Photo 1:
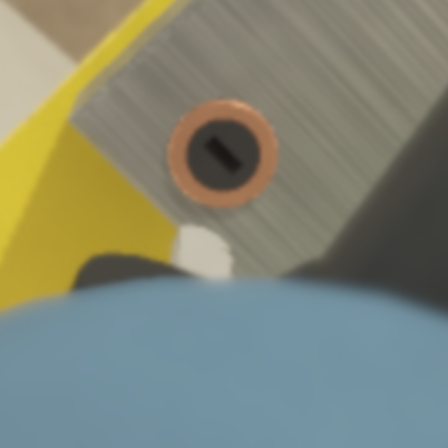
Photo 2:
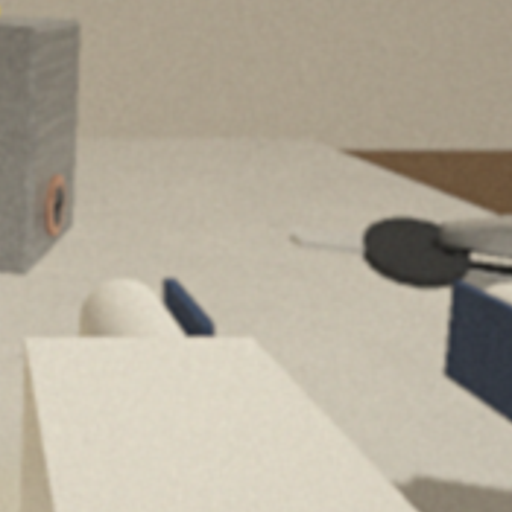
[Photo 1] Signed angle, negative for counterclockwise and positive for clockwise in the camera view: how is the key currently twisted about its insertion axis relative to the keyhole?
-20.4°

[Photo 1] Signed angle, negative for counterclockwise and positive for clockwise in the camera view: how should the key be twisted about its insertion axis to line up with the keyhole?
20.4°

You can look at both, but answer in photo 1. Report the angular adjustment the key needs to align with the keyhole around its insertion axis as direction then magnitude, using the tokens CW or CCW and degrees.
CW 20.4

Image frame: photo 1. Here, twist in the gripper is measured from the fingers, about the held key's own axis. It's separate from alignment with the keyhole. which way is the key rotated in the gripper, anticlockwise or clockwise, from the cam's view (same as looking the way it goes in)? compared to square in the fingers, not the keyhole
anticlockwise

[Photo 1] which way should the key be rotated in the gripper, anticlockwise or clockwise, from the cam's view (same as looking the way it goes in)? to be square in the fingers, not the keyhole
clockwise

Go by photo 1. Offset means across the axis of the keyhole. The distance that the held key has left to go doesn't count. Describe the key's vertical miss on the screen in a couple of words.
Too far up

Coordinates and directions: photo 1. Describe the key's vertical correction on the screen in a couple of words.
Move it down

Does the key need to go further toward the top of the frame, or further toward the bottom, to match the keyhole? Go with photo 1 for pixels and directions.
Further toward the bottom

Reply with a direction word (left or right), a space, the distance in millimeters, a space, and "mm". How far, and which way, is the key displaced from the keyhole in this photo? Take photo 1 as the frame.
left 5.0 mm
